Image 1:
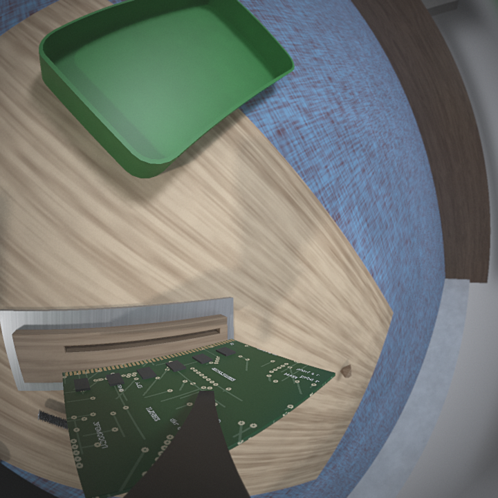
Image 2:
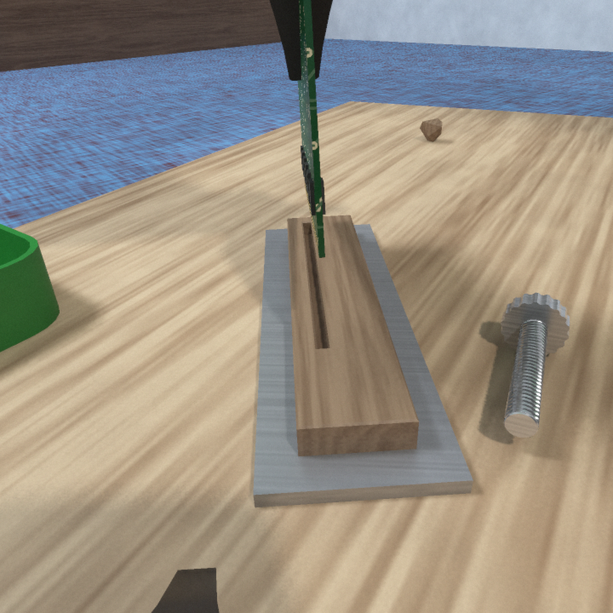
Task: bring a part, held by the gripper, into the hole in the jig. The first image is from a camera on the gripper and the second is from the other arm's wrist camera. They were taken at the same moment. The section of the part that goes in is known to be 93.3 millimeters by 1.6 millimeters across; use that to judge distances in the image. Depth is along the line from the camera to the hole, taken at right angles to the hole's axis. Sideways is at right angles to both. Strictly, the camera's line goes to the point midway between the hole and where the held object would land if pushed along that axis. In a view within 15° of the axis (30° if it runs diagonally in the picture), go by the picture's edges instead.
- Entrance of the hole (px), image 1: x=147, y=342
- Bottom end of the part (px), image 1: x=157, y=358
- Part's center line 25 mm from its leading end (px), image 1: x=180, y=380
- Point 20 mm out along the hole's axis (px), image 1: x=156, y=356
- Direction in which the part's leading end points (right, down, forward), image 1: [-0.68, 0.03, 0.73]
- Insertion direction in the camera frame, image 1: [-0.59, 0.01, 0.81]
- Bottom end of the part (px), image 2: x=312, y=214
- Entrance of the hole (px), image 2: x=313, y=270
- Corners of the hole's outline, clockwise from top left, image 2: x=302, y=222, x=311, y=221, x=329, y=346, x=316, y=346
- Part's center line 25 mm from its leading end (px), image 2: x=307, y=137
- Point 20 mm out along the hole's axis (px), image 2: x=311, y=218
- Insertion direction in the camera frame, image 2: [0.04, 0.86, 0.51]
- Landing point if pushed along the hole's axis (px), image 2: x=314, y=271
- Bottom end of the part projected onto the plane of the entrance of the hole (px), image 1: x=147, y=343
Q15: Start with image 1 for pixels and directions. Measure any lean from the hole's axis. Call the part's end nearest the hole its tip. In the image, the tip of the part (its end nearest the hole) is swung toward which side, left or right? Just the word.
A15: left
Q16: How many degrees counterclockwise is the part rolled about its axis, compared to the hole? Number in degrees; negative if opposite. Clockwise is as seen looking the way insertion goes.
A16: 0
